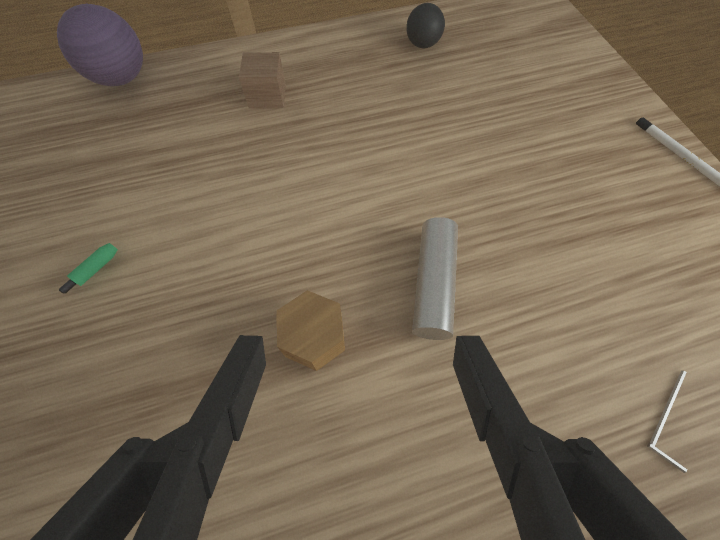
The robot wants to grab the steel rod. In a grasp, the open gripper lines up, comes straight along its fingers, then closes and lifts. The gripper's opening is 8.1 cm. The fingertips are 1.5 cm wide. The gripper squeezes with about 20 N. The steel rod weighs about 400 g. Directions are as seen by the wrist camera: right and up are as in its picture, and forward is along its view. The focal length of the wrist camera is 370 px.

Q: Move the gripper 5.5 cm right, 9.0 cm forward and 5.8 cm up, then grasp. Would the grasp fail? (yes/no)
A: yes
